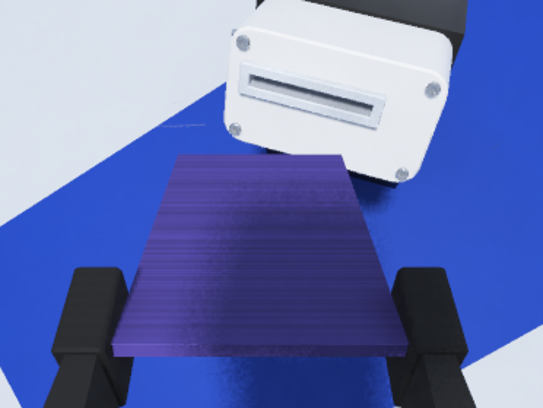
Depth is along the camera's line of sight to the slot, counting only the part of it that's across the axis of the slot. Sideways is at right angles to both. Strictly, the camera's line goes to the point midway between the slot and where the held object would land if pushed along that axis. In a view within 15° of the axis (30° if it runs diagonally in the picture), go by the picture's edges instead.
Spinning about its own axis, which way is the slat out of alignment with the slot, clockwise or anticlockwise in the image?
It's out anticlockwise.
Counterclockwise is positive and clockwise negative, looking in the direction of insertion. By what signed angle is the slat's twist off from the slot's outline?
+9°
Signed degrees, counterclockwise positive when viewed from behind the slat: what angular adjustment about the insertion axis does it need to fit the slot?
-9
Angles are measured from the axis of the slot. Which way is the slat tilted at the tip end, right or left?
Left
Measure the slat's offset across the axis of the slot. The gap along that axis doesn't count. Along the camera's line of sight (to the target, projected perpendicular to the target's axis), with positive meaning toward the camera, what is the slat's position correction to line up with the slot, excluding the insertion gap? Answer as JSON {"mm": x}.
{"mm": -8.0}
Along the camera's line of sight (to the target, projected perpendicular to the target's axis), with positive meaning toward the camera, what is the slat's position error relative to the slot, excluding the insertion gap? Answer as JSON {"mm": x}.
{"mm": 8.0}
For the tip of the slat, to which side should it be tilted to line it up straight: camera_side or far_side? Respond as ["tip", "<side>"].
["tip", "camera_side"]
